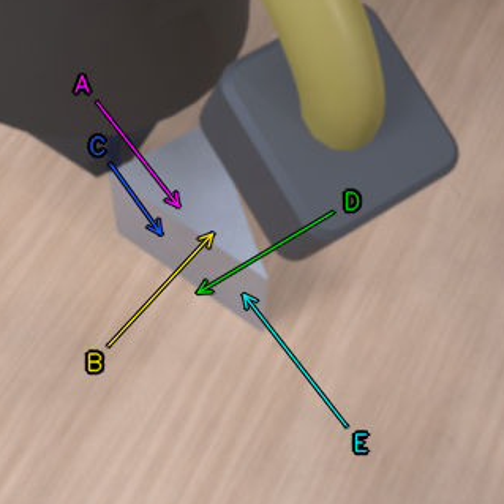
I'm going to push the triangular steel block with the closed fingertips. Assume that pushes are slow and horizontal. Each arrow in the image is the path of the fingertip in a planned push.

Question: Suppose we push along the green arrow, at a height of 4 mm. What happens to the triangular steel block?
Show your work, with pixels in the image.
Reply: The push goes from [333, 212] to [198, 292].
In the image, it goes mostly left.
The center of mass is at [194, 218]. Projected to the push's height, it's at [195, 238].
The push's line passes below the center of mass.
Pushing left, below the center of mass, turns it clockwise.
Answer: It slides, and turns clockwise by about 60° (seen from above).
